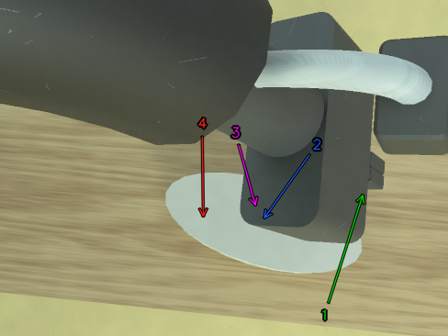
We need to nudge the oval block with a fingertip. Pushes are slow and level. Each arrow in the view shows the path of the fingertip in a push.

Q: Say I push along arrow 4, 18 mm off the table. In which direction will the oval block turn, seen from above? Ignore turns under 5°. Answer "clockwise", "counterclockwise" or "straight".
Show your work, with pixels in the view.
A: The push goes from (202, 136) to (203, 216).
In the view, it goes mostly down.
The center of mass is at (261, 223).
The push's line passes left of the center of mass.
Pushing down, left of the center of mass, turns it counterclockwise.
Answer: counterclockwise
